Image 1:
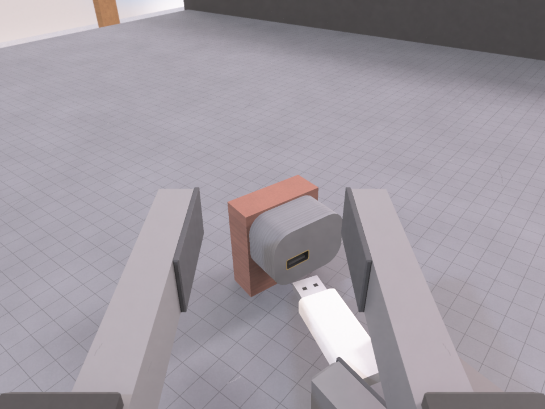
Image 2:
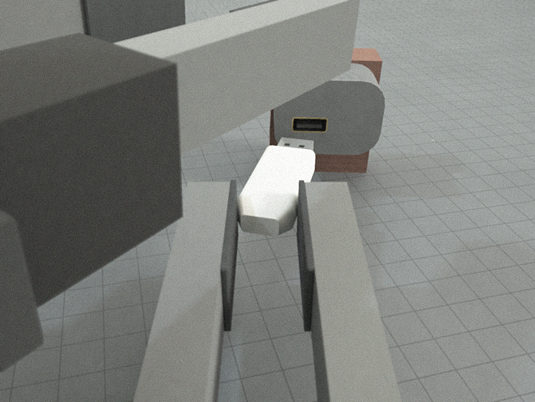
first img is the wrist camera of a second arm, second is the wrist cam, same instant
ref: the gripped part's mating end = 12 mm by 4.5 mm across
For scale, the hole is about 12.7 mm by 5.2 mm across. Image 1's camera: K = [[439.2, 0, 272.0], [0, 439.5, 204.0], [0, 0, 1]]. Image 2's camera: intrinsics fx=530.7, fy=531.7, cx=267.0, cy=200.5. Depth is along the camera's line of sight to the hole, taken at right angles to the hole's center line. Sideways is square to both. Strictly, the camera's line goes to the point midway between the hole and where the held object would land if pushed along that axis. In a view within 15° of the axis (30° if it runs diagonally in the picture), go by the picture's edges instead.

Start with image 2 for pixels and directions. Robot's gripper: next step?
Swing the gripped part's back end 14° to the right and 3° further from the camera, pivoting on its leading end. Shift the gripped part 5.5 mm to the right and 1.6 mm nearer to the camera. Then guide it straight in.
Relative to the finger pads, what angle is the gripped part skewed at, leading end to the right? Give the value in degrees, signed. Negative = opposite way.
14
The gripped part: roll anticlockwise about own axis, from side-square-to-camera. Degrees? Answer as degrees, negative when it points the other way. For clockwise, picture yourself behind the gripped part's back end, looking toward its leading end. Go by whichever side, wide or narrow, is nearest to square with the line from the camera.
21
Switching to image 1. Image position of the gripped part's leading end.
[304, 282]
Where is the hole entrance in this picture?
[297, 259]
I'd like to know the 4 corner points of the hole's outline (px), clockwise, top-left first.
[286, 260], [308, 250], [308, 258], [286, 269]
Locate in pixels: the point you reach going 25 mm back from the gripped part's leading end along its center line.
[331, 322]
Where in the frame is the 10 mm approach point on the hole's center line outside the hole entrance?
[311, 271]
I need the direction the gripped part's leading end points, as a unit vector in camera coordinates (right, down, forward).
[-0.36, -0.50, 0.78]
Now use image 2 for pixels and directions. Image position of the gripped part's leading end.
[297, 144]
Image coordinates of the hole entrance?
[309, 124]
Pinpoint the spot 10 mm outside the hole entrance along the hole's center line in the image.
[311, 136]
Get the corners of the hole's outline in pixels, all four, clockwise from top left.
[293, 118], [326, 119], [325, 131], [292, 130]
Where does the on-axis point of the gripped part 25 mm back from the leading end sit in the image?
[282, 176]
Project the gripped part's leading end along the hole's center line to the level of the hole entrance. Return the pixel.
[295, 130]
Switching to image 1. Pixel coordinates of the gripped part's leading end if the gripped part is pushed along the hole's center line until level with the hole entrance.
[289, 268]
